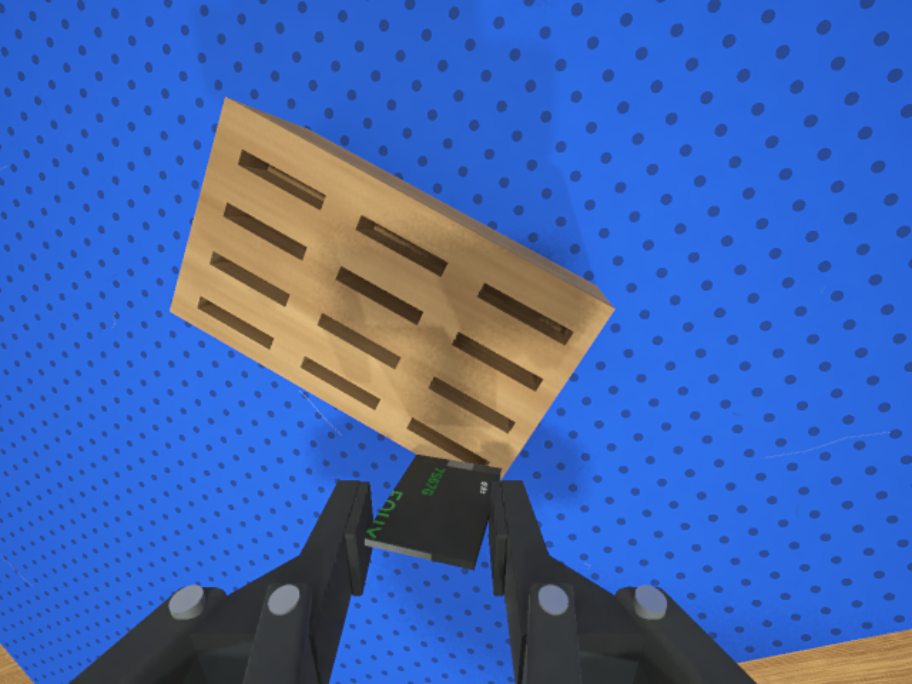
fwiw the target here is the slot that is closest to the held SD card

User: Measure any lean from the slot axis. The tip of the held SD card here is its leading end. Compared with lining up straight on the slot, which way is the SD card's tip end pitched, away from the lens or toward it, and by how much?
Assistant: Toward the lens, 4°
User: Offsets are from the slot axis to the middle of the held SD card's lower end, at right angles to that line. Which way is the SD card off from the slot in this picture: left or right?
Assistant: right
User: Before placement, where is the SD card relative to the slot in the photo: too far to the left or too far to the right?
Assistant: It's too far to the right.
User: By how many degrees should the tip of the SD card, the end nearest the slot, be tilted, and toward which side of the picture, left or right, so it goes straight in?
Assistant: 3° to the left
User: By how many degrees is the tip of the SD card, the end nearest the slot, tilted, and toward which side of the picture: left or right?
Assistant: 3° to the right
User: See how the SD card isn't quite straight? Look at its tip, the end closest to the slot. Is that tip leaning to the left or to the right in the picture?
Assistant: Right
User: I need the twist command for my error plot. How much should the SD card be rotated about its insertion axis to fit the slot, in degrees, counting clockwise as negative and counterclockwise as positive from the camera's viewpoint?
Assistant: -26°
